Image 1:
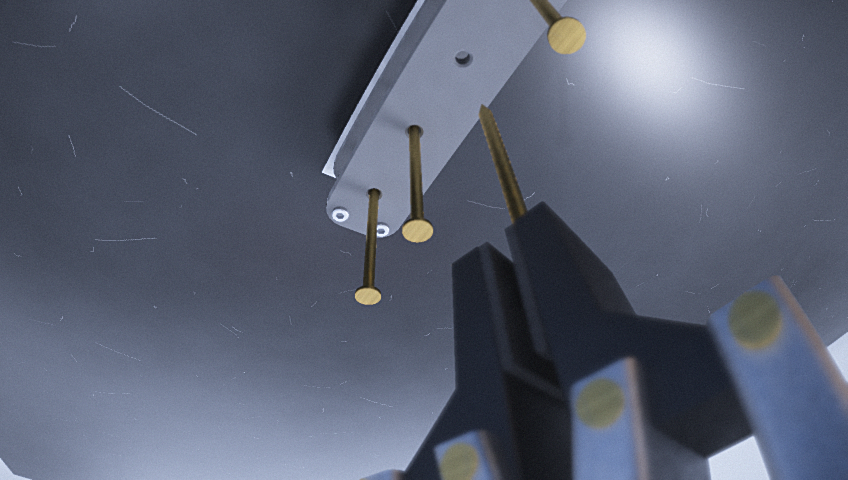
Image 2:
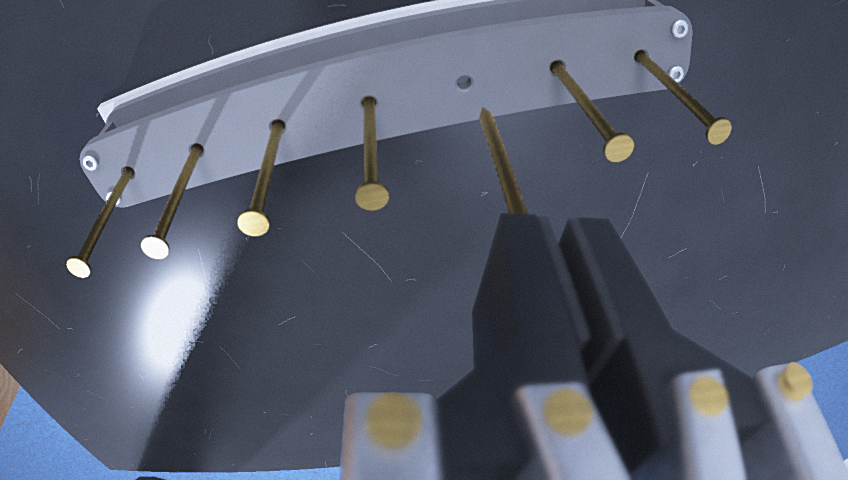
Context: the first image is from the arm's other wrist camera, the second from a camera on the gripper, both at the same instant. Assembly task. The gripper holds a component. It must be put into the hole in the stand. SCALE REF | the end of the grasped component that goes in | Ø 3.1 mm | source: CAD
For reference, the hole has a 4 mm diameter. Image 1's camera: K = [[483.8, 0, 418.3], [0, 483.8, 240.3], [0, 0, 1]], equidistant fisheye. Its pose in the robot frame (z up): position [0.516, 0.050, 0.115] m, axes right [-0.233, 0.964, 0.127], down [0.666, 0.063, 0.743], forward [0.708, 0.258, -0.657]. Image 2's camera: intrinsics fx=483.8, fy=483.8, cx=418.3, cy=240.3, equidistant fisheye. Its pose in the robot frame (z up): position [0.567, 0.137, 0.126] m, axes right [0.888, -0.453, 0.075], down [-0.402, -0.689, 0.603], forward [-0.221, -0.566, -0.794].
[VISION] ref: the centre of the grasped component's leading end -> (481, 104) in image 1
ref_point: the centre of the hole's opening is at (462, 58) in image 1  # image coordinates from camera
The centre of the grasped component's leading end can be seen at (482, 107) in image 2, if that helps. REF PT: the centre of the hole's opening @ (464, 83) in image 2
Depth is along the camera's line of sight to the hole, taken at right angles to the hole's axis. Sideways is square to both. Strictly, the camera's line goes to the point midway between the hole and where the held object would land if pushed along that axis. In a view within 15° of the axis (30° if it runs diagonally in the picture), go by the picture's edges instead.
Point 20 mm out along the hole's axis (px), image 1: (471, 93)
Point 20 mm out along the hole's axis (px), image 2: (479, 119)

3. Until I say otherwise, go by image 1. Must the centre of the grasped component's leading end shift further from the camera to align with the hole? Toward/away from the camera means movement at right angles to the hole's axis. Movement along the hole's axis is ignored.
No

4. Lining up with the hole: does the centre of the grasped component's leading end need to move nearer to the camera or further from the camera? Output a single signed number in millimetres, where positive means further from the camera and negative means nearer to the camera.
-3
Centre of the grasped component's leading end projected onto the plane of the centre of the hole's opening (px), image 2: (466, 72)

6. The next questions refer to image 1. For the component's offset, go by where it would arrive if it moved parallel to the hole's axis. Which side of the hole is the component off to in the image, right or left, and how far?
Right, 2 mm
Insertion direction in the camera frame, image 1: [-0.03, -0.71, 0.70]
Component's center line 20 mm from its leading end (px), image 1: (498, 151)
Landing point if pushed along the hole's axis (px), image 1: (471, 67)

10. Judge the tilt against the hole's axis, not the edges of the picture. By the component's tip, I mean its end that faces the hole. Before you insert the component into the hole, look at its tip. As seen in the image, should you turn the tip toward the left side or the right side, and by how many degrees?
The right side, 2 degrees

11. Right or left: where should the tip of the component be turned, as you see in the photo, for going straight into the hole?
right
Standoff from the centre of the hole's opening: 21 mm

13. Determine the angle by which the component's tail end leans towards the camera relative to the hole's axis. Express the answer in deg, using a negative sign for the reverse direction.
1

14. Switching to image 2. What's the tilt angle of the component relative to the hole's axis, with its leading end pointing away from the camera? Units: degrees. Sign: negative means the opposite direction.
1

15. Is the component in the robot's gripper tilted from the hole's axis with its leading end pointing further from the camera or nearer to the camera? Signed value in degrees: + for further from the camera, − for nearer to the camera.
1
